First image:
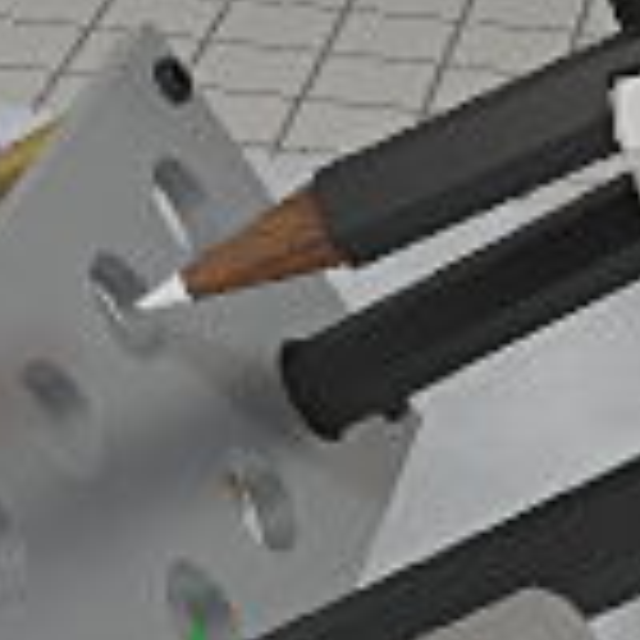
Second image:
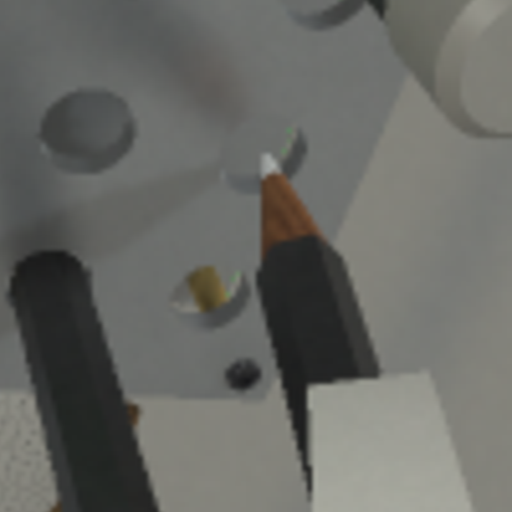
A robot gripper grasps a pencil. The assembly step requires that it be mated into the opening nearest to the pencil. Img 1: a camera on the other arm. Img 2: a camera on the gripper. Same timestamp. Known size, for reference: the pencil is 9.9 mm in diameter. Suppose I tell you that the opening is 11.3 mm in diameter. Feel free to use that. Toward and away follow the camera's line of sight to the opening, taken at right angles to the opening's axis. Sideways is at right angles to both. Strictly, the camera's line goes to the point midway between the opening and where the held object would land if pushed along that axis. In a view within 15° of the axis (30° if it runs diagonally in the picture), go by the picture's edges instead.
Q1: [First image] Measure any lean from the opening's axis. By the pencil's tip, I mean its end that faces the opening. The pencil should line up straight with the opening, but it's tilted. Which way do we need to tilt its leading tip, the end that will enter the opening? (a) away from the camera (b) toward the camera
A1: a
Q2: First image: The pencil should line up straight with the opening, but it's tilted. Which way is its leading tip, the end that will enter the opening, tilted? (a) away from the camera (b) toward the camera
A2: b
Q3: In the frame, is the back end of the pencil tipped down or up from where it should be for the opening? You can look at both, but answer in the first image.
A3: down
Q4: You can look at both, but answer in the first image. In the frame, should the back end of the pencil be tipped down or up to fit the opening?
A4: up
